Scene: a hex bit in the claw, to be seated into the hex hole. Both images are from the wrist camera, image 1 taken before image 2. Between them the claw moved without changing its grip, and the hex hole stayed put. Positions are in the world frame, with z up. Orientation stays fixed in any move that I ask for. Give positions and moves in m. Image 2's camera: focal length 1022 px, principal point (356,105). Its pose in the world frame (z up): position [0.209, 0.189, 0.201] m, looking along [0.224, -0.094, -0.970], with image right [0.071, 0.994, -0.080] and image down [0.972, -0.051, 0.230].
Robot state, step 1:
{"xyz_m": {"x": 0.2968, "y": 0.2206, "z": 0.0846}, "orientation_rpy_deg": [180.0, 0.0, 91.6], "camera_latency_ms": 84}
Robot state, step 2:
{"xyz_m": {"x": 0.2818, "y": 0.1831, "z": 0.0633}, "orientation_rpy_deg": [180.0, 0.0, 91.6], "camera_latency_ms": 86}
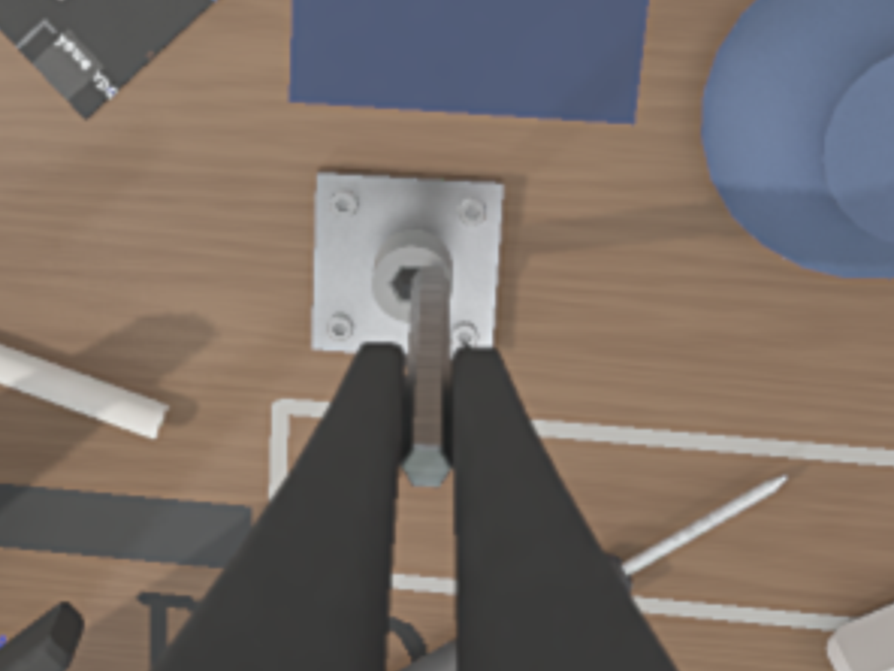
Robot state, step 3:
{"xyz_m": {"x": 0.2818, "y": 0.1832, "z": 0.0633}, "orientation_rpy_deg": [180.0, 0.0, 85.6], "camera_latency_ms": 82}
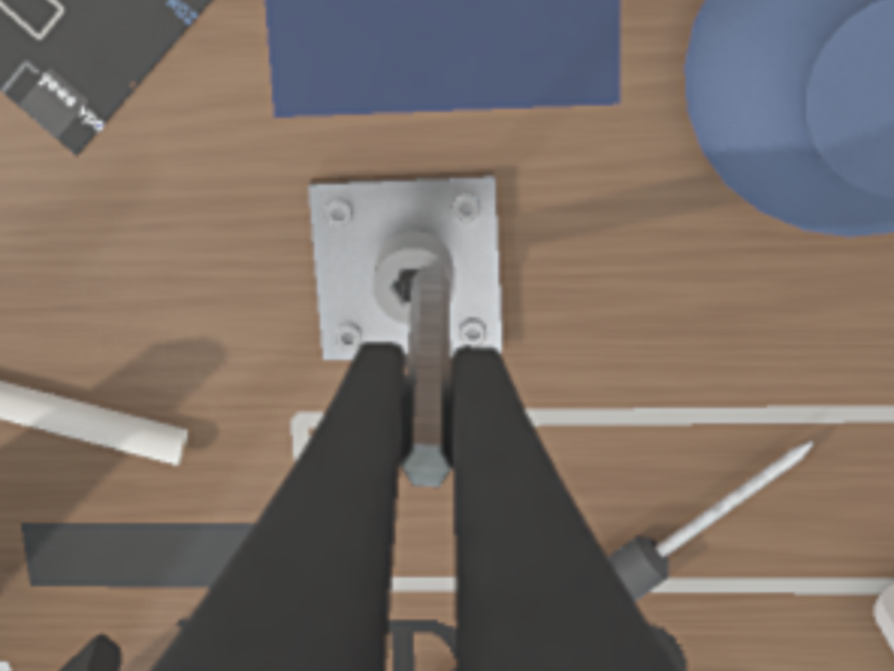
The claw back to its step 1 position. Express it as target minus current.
{"x": 0.0150, "y": 0.0374, "z": 0.0213}
